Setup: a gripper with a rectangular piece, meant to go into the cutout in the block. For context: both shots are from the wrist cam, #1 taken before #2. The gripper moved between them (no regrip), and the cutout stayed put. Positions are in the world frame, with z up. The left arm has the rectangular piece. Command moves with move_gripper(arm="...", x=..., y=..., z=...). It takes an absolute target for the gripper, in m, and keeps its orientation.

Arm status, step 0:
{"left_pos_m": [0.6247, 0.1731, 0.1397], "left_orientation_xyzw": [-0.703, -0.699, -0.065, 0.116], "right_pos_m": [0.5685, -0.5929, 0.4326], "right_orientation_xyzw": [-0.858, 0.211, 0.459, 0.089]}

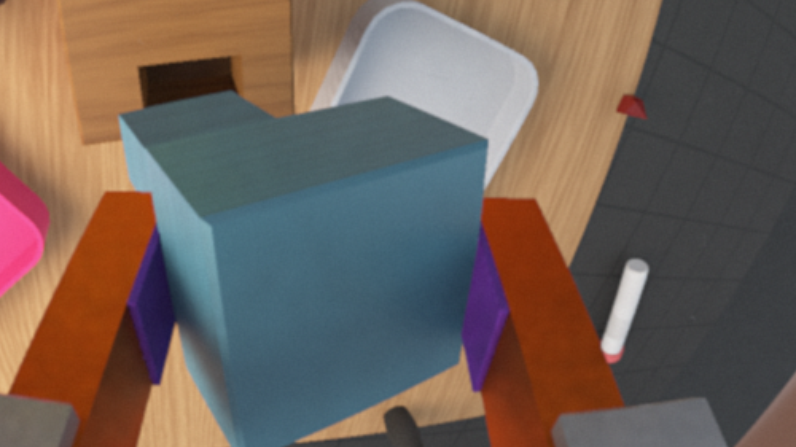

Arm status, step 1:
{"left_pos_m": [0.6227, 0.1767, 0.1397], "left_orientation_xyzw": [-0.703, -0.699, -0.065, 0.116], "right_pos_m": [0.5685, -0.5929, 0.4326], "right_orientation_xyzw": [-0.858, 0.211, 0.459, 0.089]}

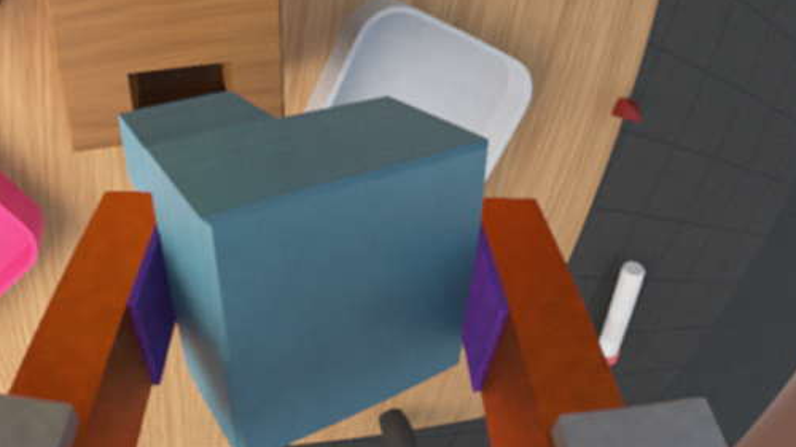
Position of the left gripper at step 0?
[0.6247, 0.1731, 0.1397]
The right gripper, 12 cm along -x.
move_gripper(arm="right", x=0.4485, y=-0.5929, z=0.4326)
